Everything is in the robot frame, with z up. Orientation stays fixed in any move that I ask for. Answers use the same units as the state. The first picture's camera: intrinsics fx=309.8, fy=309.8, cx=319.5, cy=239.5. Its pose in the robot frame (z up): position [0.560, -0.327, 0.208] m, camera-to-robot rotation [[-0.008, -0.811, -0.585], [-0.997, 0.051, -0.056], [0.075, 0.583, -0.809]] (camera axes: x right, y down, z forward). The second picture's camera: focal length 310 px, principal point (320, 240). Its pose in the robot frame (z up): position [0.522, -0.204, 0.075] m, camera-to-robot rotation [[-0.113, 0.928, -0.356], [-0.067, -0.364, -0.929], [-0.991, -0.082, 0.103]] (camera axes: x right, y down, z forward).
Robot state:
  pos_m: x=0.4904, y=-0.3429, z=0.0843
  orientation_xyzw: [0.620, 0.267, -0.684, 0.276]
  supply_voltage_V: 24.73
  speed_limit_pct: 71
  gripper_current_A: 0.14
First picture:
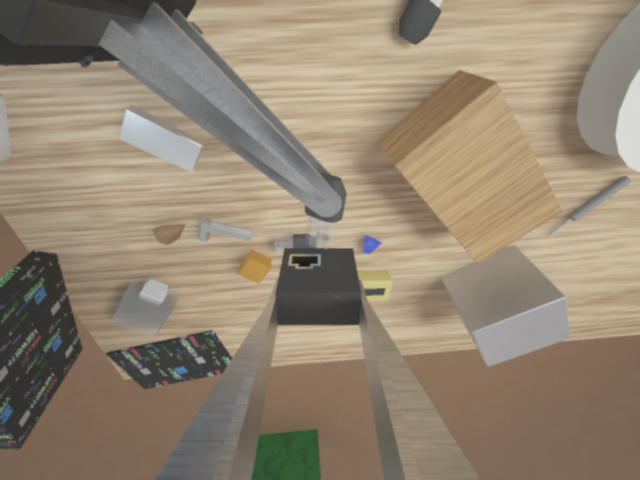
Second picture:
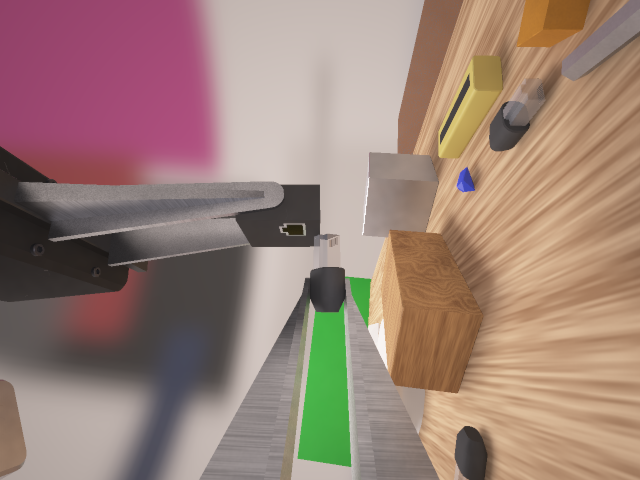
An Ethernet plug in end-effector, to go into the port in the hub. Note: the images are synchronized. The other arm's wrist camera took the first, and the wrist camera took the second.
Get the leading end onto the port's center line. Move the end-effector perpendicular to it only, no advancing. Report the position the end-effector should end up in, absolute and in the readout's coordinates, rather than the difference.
x=0.4921, y=-0.3354, z=0.0977
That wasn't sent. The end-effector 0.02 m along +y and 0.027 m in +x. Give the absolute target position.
x=0.5174, y=-0.3229, z=0.0843
